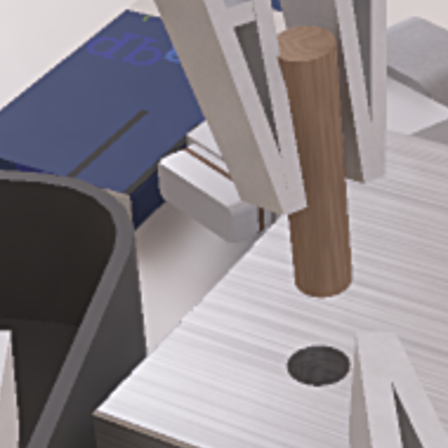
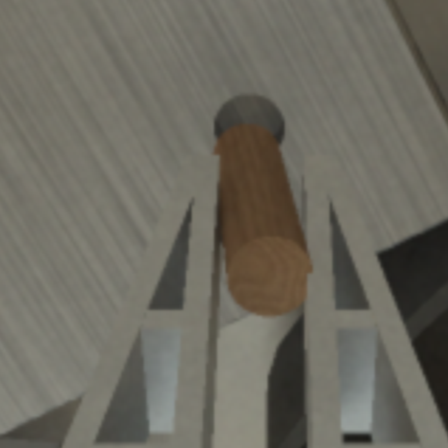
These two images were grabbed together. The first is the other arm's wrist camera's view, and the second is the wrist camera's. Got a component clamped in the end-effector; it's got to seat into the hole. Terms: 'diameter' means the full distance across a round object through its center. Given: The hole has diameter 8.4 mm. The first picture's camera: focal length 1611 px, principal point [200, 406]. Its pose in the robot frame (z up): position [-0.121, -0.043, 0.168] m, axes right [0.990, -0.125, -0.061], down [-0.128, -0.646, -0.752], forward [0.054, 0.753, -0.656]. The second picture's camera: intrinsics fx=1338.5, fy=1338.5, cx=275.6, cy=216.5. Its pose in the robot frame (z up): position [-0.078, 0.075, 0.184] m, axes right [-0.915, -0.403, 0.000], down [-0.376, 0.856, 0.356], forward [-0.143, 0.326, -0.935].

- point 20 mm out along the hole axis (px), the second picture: [245, 184]

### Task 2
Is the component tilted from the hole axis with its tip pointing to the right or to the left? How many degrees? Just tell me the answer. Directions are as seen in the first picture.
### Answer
right, 3.3°

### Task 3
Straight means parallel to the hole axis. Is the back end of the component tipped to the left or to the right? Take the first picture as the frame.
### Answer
left
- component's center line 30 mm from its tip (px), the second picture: [267, 259]
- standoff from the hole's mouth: 1.51 cm

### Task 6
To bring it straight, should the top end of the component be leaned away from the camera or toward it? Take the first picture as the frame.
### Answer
Lean it 3.2 degrees away from the camera.
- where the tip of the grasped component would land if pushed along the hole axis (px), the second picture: [249, 115]
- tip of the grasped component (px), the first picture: [323, 278]
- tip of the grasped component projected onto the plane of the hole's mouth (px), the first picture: [324, 371]

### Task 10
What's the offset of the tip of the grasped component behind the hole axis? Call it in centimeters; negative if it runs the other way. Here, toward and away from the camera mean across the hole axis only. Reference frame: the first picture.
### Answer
-0.13

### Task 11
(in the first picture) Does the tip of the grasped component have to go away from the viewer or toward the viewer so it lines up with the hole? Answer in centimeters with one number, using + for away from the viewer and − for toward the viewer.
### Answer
0.13
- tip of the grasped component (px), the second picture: [246, 156]

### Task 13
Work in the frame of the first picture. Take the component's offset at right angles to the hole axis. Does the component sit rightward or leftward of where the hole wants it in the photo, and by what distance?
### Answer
Rightward, 0.8 mm

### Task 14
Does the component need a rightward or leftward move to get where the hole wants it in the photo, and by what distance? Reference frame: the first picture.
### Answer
Leftward, 0.8 mm
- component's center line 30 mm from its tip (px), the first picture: [305, 73]
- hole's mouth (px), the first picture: [318, 365]
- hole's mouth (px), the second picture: [249, 128]

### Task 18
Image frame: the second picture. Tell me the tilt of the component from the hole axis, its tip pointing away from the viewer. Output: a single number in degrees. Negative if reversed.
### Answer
1.1
